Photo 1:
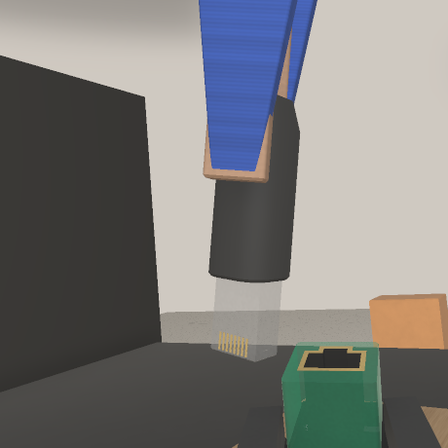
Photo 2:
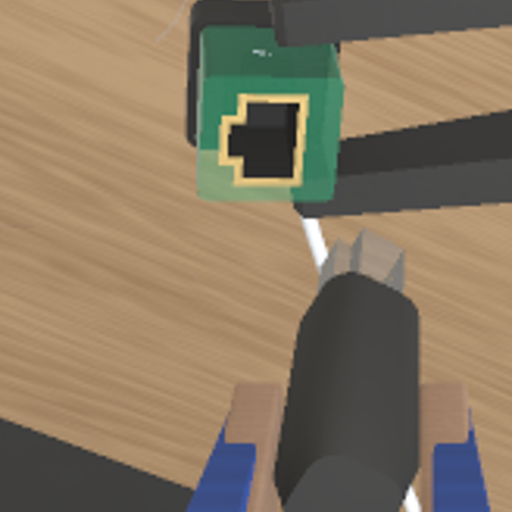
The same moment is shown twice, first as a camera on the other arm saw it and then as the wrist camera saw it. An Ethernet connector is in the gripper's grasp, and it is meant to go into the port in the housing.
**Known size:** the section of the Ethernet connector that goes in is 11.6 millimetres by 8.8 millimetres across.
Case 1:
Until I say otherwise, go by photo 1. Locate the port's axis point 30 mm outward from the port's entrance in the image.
x=323, y=228

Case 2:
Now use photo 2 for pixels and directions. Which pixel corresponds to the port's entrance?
x=270, y=140

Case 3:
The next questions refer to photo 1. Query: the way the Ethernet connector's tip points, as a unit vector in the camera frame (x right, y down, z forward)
[-0.07, 1.00, -0.03]

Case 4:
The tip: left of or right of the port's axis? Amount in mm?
18.6 mm left

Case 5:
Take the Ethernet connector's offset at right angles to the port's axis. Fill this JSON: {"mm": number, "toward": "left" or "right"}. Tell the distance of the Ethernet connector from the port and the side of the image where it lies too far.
{"mm": 18.6, "toward": "left"}

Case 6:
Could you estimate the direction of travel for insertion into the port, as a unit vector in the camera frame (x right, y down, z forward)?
[0.08, 0.99, 0.13]

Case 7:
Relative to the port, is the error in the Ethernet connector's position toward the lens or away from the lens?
Toward the lens

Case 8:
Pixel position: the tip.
x=243, y=352

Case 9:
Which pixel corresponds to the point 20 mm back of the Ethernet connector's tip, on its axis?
x=251, y=252

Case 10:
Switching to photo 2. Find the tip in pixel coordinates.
x=363, y=269

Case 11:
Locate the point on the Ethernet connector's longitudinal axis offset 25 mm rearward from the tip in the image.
x=355, y=367

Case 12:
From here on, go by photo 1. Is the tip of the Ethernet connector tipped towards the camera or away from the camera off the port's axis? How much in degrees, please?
9° towards

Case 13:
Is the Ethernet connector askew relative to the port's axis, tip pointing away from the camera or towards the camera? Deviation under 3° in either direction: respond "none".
Towards

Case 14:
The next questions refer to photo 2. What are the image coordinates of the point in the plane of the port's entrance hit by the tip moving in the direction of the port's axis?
x=355, y=235

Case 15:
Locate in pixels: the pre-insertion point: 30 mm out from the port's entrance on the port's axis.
x=287, y=267

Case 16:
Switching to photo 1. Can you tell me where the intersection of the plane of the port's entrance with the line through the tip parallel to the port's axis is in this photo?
x=247, y=391

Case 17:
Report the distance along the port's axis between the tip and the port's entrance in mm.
8.4 mm

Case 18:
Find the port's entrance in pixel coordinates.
x=332, y=360

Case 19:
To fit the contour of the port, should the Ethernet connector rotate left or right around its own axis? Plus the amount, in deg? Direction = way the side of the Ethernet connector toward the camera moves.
25° right

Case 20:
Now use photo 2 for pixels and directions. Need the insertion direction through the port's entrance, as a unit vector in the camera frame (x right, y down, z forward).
[-0.17, -0.43, 0.89]

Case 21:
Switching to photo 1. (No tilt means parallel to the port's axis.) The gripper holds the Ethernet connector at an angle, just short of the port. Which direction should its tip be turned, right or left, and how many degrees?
Right, 9 degrees

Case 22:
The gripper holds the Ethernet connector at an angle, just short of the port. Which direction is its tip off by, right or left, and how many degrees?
Left, 9 degrees

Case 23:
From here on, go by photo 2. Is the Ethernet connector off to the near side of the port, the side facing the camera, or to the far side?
far

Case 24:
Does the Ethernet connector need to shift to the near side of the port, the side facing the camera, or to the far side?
near

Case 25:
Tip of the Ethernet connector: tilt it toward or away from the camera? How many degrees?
Toward, 9°

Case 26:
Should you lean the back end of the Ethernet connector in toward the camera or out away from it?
away
